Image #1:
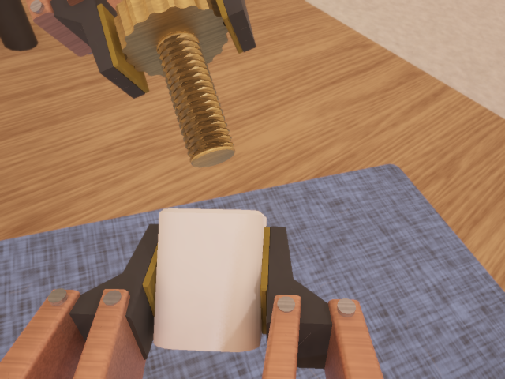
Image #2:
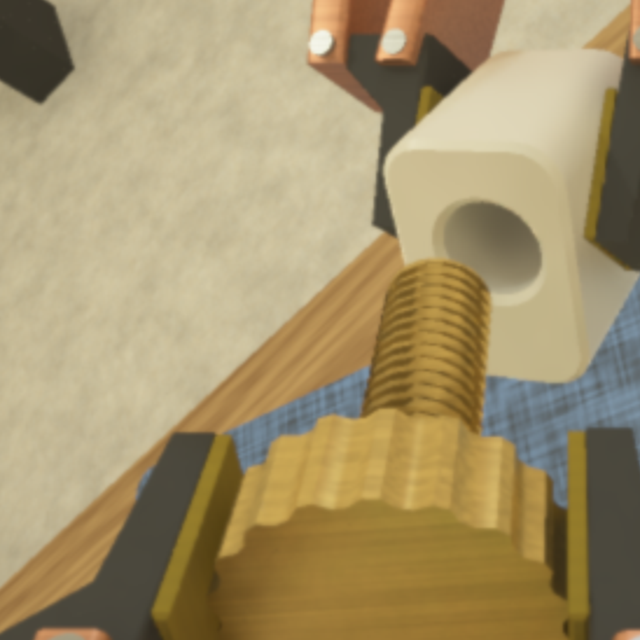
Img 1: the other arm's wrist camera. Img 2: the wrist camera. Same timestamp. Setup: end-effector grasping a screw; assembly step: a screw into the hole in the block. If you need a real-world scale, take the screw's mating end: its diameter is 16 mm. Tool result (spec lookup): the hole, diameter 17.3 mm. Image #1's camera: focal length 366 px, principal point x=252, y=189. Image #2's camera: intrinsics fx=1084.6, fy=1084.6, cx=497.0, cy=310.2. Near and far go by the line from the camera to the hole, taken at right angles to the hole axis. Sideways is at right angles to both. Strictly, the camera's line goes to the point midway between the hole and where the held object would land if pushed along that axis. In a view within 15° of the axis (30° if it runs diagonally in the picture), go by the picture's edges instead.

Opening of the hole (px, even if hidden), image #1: x=214, y=211
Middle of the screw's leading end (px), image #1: x=213, y=158
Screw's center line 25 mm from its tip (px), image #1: x=192, y=93
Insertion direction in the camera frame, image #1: [-0.02, 0.99, -0.10]
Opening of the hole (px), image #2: x=488, y=253
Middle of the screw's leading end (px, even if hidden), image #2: x=439, y=299
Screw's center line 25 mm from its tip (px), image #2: x=421, y=416
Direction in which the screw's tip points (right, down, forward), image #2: [0.05, -0.61, 0.79]
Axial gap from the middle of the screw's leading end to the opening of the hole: 18 mm
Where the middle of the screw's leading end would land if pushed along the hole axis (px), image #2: x=487, y=239
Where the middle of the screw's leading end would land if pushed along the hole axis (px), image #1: x=212, y=211

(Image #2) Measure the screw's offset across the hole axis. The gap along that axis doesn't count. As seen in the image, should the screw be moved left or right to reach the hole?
Right

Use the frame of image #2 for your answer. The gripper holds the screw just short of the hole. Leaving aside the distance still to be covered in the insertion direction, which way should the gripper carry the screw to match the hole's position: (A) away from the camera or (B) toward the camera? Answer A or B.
A

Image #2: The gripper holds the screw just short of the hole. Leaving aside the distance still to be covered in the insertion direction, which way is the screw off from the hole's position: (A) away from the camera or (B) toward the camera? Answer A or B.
B

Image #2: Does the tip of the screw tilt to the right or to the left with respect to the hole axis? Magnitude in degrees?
Left, 18°

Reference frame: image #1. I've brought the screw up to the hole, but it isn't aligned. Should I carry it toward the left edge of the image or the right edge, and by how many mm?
The right edge, 1 mm

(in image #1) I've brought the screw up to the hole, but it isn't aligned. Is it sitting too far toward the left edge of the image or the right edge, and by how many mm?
The left edge, 1 mm

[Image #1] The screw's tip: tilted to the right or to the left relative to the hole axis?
Right

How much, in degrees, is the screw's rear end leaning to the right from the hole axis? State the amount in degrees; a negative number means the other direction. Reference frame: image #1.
-19
